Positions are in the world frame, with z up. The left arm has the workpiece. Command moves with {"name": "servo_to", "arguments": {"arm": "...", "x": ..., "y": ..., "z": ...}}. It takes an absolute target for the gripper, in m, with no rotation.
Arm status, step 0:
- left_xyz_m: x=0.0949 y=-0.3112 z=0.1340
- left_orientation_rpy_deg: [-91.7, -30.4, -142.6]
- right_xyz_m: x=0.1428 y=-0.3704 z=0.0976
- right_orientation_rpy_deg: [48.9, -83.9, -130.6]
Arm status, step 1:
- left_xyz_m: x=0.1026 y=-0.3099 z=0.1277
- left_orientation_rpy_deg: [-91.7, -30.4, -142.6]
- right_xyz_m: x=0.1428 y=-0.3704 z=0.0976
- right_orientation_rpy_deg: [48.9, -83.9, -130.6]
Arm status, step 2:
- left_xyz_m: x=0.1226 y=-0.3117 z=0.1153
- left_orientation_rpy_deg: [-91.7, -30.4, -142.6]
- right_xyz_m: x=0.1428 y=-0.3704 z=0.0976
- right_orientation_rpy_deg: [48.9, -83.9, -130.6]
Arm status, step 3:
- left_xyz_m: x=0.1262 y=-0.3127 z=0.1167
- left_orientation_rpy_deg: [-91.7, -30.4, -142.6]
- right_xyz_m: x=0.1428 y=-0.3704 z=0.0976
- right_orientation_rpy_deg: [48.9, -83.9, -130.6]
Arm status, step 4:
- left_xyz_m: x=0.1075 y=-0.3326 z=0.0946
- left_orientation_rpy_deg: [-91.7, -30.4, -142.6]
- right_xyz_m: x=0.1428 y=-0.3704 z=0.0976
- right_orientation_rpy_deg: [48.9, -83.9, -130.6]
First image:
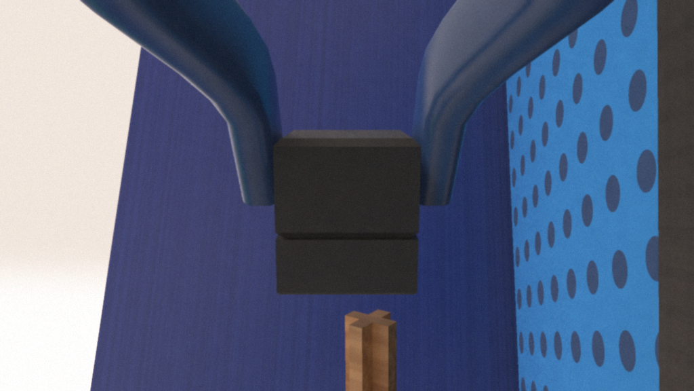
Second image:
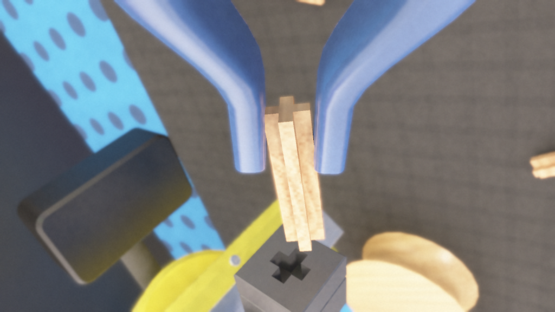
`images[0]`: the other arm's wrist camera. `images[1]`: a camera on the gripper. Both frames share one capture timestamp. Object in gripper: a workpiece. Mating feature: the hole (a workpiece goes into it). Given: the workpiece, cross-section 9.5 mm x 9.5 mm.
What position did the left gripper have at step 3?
x=0.1262 y=-0.3127 z=0.1167

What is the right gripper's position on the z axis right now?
0.0976 m
